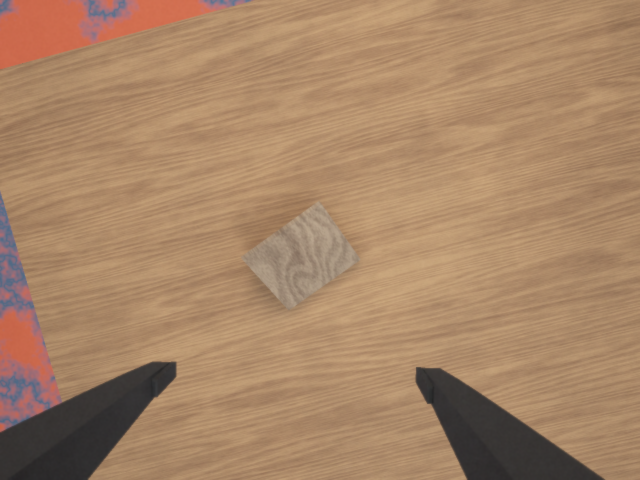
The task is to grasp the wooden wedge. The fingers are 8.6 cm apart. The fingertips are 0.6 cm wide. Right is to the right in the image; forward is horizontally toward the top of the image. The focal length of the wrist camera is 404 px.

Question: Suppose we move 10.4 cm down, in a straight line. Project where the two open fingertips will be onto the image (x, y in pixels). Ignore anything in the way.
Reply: (239, 305) and (378, 308)

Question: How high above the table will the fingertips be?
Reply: 1.1 cm

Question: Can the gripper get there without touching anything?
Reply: Yes.
